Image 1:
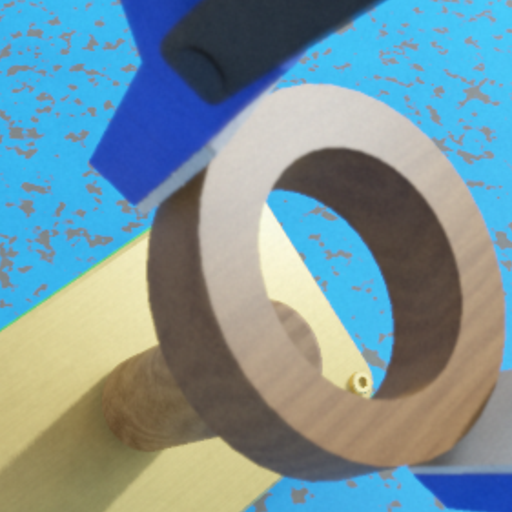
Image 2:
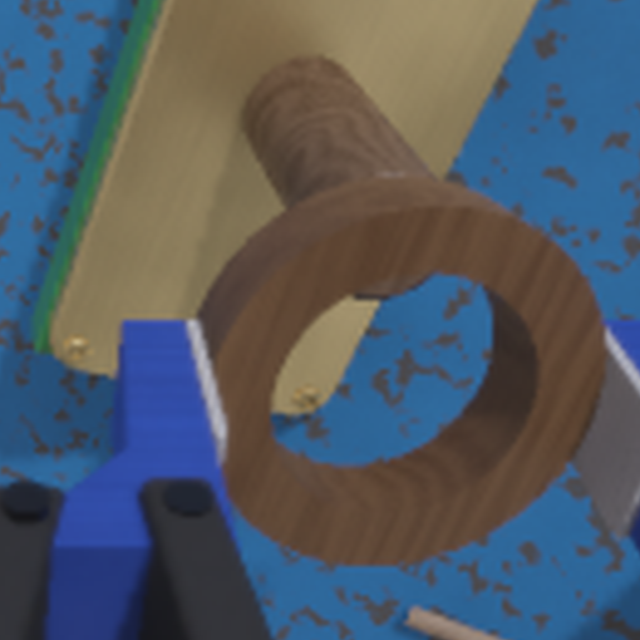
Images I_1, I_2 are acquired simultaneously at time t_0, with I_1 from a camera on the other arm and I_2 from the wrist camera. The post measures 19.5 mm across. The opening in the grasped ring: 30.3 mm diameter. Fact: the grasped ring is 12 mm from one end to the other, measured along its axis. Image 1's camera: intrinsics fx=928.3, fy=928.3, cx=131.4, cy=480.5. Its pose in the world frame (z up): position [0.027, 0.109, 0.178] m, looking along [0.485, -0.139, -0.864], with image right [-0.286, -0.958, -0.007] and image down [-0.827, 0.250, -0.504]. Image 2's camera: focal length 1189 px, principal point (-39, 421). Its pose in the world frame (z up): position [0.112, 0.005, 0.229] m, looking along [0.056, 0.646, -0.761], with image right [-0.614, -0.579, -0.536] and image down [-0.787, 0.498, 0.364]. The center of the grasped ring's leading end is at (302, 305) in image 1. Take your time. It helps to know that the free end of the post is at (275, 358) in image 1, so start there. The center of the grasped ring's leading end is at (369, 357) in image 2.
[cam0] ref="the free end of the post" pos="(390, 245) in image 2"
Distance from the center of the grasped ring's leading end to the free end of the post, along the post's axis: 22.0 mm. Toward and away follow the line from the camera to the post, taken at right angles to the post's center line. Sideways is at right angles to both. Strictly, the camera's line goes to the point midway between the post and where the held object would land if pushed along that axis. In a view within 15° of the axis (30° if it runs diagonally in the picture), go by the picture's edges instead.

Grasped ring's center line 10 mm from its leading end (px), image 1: (356, 277)
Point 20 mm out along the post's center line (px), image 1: (354, 330)
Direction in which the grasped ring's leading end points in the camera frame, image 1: [-0.47, 0.16, 0.87]
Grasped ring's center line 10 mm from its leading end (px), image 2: (398, 392)
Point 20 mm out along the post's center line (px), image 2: (441, 319)
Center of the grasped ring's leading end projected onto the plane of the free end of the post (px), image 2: (322, 272)
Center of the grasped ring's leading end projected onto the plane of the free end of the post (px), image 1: (220, 340)

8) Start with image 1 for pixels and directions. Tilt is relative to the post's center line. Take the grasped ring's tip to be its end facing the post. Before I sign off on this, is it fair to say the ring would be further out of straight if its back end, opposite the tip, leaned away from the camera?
Yes

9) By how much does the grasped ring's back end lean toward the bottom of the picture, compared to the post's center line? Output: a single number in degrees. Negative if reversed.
-3

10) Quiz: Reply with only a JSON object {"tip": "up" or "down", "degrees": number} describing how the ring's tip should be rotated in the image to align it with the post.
{"tip": "up", "degrees": 3}

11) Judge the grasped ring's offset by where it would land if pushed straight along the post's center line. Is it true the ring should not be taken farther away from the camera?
No
